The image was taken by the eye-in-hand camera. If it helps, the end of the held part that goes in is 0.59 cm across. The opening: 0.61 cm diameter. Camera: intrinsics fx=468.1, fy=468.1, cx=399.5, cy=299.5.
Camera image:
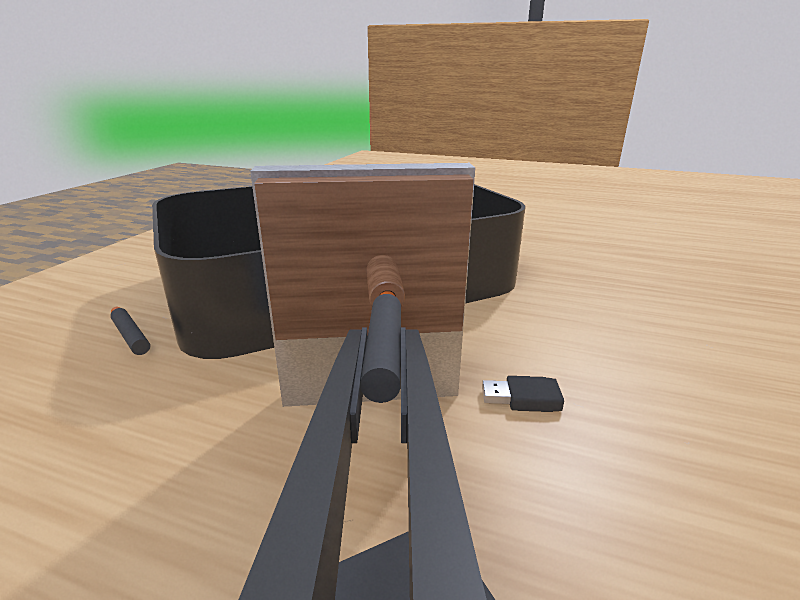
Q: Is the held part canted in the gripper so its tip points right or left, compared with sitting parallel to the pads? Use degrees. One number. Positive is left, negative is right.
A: 0
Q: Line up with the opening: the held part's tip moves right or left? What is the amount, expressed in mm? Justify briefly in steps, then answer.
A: Tip at [387, 299], opening at [387, 298]
Gap along the axis ≈ 0.5 mm
Pushed straight in, it lands at [387, 298]
Its miss has a component of 0.0 px right
Scale that way ≈ 2.92 px/mm
Offset = 0.0 / 2.92 = 0.0 mm
So: 0.0 mm
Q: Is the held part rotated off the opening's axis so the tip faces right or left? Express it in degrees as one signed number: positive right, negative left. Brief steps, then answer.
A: Tip at [387, 299]
50 mm back along its center line: [381, 374]
If it were straight, that would be at [403, 389]
The difference has a component of 19.0 px left
At about 4.09 px/mm, that's 19.0 / 4.09 = 4.6 mm
Its back end leans asin(4.6 / 50) = 5° that way, so its tip points right
So: +5
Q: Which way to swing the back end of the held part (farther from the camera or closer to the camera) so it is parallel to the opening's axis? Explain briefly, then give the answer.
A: Tip at [387, 299]
50 mm back along its center line: [381, 374]
If it were straight, that would be at [403, 389]
The difference has a component of 17.1 px closer to the camera
At about 3.31 px/mm, that's 17.1 / 3.31 = 5.2 mm
Its back end leans asin(5.2 / 50) = 6° that way, so its tip points farther from the camera
So: Farther
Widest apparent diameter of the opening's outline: 18 px
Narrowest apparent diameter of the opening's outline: 16 px
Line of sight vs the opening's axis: 27 degrees
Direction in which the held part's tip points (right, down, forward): [0.01, -0.37, 0.93]
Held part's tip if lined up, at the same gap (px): [387, 298]
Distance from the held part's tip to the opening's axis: 0.0 mm
